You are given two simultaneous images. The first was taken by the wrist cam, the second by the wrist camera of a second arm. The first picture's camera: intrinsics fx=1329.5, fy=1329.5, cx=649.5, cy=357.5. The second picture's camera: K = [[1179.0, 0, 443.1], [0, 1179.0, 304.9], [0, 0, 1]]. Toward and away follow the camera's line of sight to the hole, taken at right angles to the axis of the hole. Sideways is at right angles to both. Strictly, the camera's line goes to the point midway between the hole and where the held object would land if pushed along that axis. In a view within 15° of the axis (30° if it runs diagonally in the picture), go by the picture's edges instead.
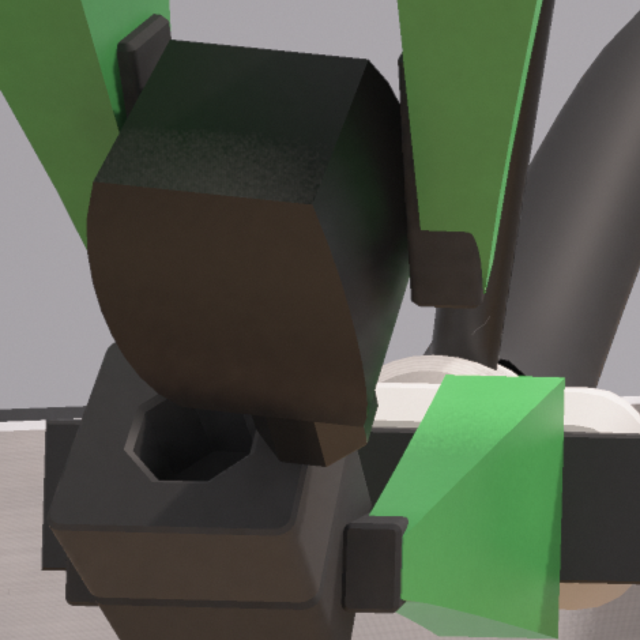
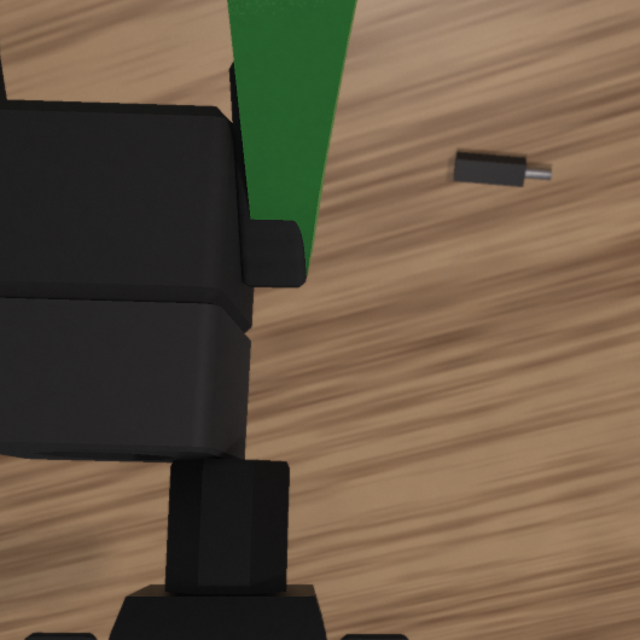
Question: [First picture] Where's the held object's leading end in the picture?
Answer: (319, 421)

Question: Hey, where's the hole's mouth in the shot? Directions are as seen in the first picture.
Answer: (195, 429)

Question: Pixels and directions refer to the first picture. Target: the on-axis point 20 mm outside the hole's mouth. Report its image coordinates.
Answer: (131, 276)

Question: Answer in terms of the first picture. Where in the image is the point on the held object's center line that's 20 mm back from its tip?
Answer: (278, 269)

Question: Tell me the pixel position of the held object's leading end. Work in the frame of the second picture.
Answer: (231, 461)

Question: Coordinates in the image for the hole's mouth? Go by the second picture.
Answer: (108, 456)

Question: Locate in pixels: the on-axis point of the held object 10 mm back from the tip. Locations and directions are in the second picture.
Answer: (227, 580)

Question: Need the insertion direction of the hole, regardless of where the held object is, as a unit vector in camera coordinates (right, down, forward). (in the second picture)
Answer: [0.02, -0.98, 0.18]

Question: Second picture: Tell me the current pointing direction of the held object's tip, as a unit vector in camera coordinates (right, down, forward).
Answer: [0.01, -0.98, 0.17]

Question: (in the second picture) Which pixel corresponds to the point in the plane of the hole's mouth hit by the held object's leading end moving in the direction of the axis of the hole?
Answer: (232, 458)

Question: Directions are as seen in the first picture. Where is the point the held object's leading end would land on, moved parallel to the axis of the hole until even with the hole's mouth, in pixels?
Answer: (319, 423)

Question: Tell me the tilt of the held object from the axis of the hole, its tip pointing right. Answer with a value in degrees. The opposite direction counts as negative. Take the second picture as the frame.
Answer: -1

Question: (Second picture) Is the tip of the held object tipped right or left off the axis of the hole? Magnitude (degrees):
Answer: 1° left

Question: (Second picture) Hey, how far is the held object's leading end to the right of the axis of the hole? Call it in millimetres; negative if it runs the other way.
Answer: +10.4

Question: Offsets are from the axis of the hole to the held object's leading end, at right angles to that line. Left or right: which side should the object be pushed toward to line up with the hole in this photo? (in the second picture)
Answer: left

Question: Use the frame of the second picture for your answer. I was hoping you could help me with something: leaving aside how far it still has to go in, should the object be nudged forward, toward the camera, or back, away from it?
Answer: back

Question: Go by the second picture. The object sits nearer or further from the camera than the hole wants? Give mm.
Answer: Nearer, 3.2 mm.

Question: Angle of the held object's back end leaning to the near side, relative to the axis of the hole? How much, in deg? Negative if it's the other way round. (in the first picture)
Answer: +1

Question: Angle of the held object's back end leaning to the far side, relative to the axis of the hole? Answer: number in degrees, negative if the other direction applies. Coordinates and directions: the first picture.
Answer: -1
